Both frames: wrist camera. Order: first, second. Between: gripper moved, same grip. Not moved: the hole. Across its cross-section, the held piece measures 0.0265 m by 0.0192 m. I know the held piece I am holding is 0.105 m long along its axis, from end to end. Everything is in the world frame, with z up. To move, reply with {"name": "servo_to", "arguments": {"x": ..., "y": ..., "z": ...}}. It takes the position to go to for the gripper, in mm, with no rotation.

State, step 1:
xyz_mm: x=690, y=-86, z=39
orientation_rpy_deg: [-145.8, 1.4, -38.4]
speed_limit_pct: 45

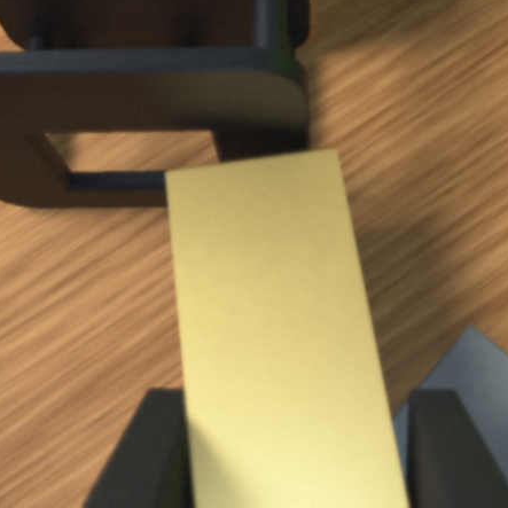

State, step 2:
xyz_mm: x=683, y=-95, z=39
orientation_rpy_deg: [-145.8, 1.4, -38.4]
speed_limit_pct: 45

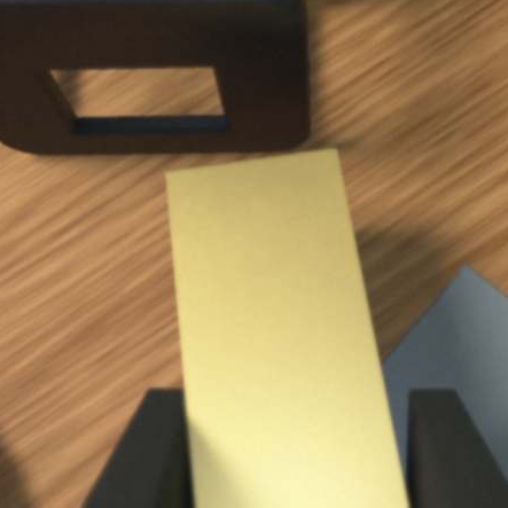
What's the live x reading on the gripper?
683 mm
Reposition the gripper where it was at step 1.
{"name": "servo_to", "arguments": {"x": 690, "y": -86, "z": 39}}
